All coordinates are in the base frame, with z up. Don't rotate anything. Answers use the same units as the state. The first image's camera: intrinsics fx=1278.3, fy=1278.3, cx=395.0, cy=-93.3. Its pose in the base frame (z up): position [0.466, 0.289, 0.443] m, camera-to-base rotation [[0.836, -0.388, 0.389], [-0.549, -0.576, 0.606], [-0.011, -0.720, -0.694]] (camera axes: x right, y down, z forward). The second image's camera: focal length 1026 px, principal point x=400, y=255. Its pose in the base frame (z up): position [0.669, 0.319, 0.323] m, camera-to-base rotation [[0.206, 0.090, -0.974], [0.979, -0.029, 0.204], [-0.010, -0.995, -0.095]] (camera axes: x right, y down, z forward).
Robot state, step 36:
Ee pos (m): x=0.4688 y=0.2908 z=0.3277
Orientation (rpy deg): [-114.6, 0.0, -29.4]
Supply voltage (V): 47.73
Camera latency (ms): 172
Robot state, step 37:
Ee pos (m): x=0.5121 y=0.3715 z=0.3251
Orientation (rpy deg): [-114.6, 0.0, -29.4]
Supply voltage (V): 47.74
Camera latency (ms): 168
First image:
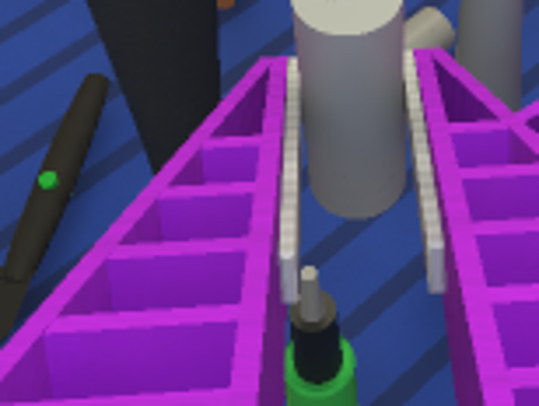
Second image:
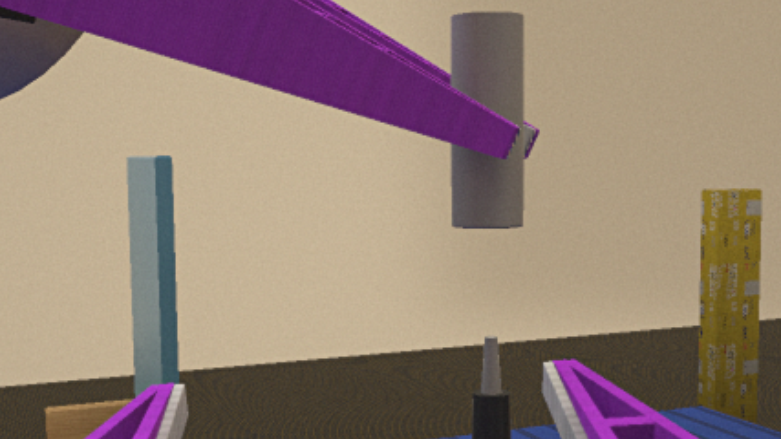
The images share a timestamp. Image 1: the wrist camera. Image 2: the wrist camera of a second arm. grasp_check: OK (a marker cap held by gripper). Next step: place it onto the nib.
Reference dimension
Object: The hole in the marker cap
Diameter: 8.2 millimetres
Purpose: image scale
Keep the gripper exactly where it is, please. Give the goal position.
x=0.5121 y=0.3715 z=0.3251

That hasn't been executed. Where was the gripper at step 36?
x=0.4688 y=0.2908 z=0.3277
